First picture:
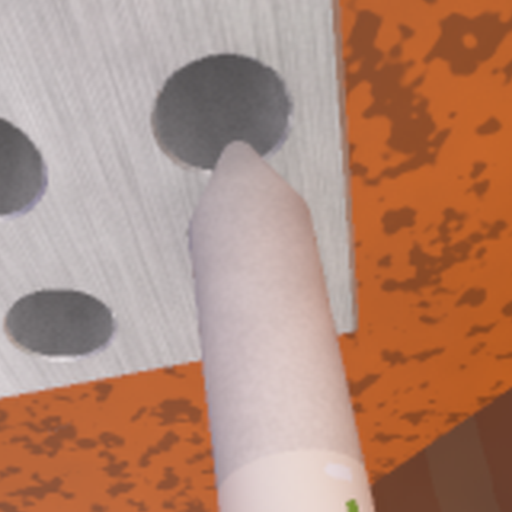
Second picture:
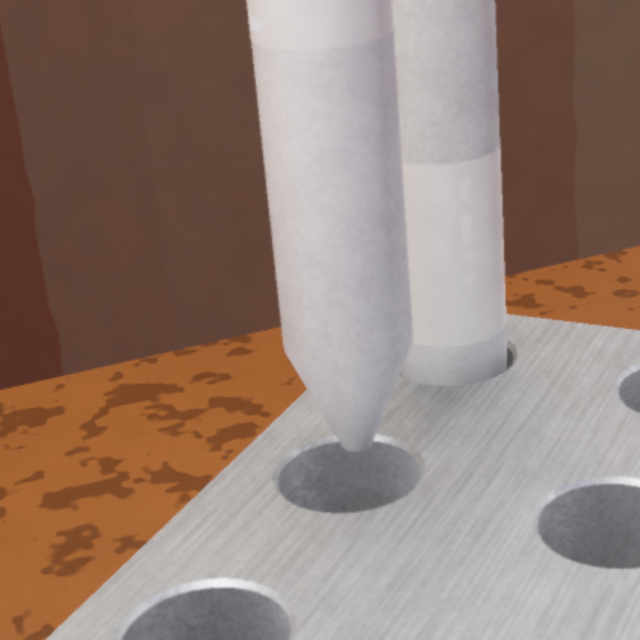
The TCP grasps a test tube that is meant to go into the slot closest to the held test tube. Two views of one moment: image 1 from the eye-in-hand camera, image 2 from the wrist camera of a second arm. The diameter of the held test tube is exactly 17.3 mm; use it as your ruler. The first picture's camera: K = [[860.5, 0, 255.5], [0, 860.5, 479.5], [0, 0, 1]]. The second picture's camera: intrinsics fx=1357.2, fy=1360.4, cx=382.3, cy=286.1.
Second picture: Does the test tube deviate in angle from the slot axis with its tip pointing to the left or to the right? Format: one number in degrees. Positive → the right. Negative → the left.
0.0

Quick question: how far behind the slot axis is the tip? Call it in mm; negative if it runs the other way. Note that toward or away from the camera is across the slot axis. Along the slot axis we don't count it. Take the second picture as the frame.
+5.0

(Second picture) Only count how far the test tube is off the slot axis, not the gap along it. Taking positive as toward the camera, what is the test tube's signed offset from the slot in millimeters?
-5.0 mm

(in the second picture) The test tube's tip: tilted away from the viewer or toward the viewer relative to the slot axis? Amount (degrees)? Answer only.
0.0°
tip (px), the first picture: (237, 152)
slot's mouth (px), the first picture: (223, 119)
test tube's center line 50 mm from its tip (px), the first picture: (284, 439)
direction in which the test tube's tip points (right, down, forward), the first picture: [-0.12, -0.87, 0.48]
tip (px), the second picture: (357, 443)
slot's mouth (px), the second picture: (348, 471)
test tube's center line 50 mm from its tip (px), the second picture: (327, 87)
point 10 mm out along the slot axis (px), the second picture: (343, 405)
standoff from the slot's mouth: 1.3 mm
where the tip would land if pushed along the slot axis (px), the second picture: (357, 451)
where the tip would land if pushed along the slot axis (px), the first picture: (236, 146)
